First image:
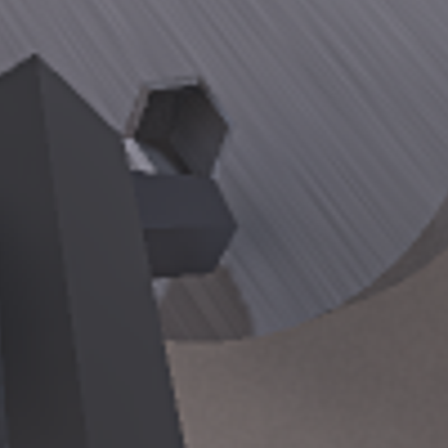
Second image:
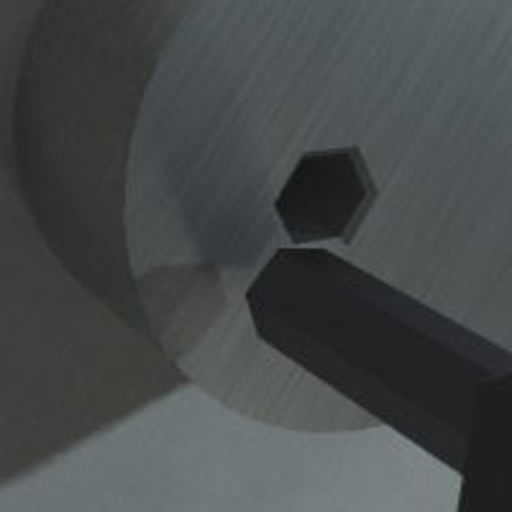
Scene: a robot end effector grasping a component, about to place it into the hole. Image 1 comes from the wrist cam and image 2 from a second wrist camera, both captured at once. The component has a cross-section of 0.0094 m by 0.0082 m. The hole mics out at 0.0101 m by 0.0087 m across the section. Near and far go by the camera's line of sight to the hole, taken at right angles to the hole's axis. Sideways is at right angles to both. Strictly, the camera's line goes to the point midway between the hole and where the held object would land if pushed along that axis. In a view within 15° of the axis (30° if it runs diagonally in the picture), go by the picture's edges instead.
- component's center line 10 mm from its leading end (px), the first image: [151, 223]
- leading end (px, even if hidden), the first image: [190, 223]
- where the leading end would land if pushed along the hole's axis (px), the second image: [259, 270]

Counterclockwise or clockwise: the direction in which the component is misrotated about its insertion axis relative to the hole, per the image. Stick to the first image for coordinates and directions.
clockwise

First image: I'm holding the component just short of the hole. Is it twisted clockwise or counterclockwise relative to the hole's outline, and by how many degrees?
Clockwise, 9 degrees.
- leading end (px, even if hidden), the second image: [287, 289]
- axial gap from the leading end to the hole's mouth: 0.55 cm
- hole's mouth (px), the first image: [177, 132]
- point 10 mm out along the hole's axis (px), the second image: [379, 231]
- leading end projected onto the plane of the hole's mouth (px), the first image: [210, 221]

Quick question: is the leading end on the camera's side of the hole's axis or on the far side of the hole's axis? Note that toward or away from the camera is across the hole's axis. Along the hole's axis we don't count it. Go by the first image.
camera's side
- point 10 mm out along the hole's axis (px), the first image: [139, 129]
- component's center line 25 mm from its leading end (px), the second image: [447, 388]

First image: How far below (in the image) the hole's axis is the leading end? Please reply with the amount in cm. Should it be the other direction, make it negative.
0.82

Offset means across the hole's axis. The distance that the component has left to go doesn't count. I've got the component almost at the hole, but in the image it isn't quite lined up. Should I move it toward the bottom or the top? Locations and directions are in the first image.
top
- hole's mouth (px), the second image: [325, 200]
